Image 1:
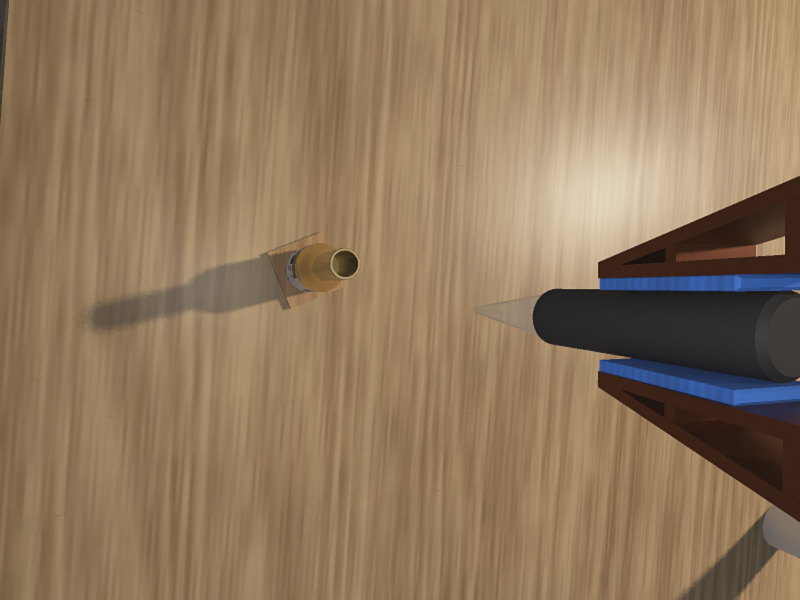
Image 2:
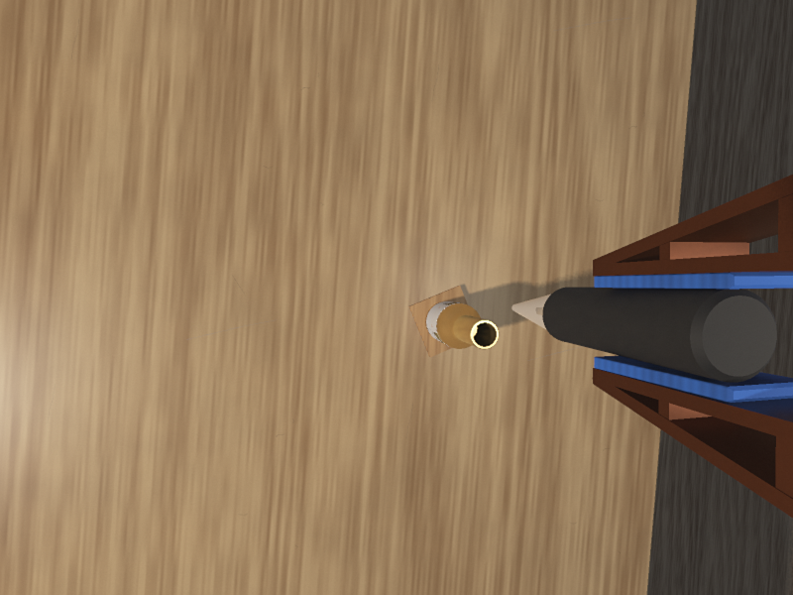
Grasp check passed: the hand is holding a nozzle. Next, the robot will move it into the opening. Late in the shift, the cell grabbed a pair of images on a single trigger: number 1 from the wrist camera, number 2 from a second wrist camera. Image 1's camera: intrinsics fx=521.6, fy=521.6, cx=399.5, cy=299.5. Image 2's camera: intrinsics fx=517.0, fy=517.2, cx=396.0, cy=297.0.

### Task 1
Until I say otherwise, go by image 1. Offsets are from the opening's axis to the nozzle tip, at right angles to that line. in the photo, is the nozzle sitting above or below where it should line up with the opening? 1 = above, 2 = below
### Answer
2
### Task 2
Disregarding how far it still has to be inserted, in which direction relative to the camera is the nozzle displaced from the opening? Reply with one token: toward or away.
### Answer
away
